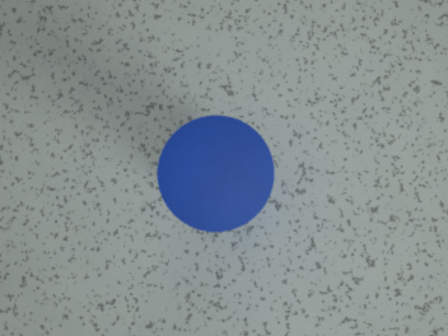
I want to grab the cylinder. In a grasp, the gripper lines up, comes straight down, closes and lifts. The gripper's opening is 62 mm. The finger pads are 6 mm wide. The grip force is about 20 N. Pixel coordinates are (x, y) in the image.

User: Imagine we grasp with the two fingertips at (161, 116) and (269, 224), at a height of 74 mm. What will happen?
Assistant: It's held firmly, and lifts cleanly.
